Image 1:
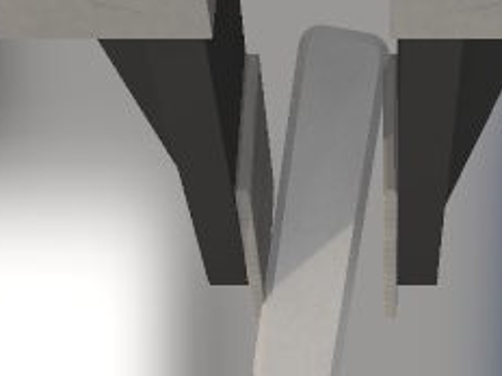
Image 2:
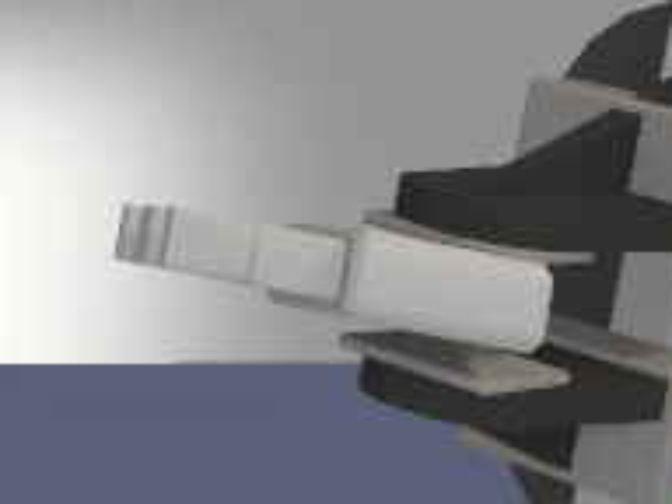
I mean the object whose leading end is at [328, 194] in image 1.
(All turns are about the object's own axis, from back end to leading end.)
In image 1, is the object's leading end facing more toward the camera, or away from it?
Away
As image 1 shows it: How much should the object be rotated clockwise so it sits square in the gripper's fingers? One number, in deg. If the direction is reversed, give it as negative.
-9.6
